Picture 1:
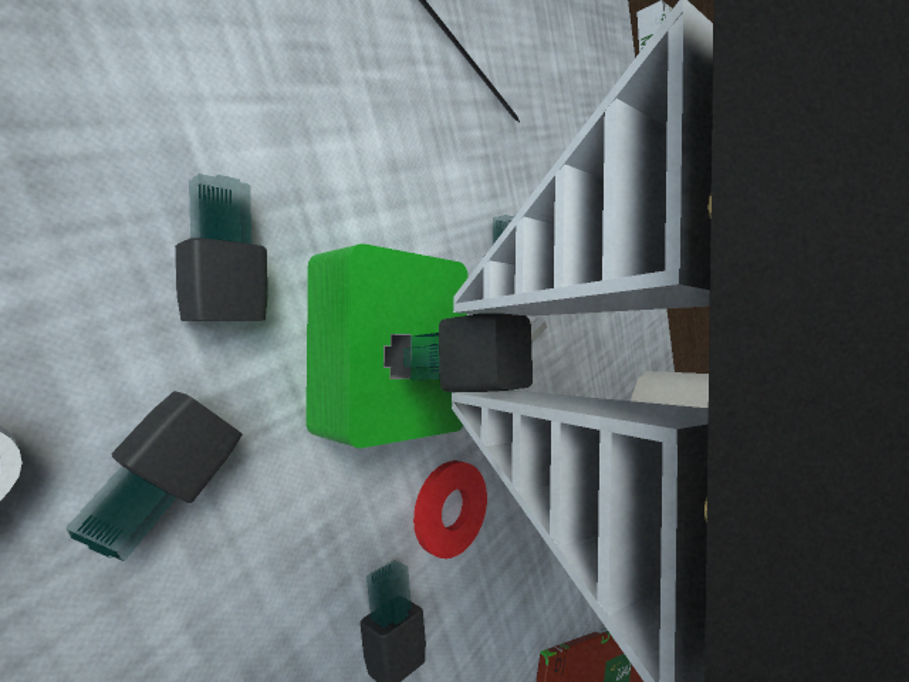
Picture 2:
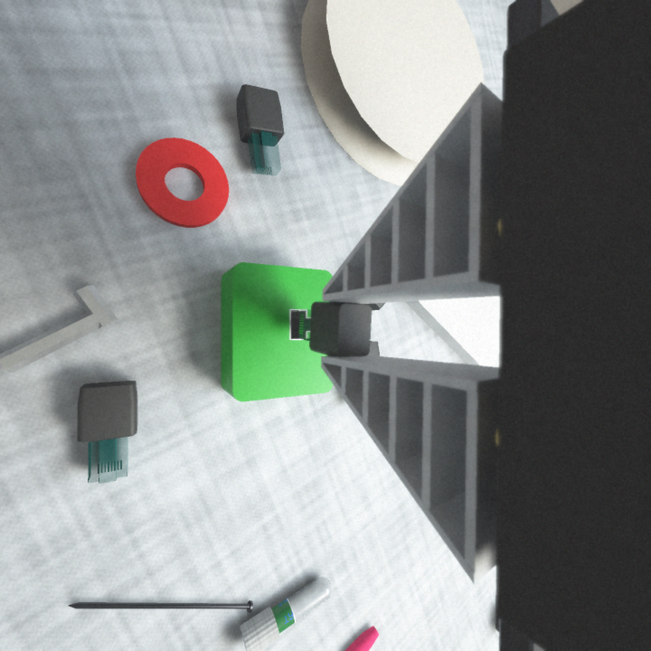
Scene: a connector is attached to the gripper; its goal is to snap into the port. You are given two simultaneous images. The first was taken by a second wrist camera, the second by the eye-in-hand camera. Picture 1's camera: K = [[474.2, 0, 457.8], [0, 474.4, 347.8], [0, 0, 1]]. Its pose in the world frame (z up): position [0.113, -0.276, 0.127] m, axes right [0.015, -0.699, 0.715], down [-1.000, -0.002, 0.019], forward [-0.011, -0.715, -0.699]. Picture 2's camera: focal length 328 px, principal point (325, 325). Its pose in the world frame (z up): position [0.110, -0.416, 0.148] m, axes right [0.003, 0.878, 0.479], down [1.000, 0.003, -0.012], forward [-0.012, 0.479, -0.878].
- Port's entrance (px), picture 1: (400, 356)
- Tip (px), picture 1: (419, 358)
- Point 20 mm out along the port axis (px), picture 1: (451, 358)
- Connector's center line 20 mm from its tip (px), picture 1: (472, 354)
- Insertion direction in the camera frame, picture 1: [-0.71, -0.02, 0.70]
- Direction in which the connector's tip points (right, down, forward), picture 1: [-0.69, 0.06, 0.72]
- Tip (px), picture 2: (306, 324)
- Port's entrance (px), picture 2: (298, 324)
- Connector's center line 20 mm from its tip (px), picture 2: (333, 327)
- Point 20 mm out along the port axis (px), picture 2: (320, 323)
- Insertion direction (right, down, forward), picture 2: [-0.48, 0.01, 0.88]
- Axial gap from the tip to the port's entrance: 7.9 mm
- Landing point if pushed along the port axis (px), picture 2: (298, 324)
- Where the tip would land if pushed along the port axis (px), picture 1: (400, 357)
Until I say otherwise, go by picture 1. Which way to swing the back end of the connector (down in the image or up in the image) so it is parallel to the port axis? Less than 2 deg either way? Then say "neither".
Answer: Down
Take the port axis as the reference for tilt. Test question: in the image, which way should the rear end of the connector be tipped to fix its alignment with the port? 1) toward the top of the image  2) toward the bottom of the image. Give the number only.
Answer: 2
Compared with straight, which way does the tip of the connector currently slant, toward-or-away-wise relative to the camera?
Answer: Away from the camera
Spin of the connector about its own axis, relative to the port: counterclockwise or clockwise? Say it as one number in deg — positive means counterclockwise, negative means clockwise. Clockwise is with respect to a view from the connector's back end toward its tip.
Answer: -1
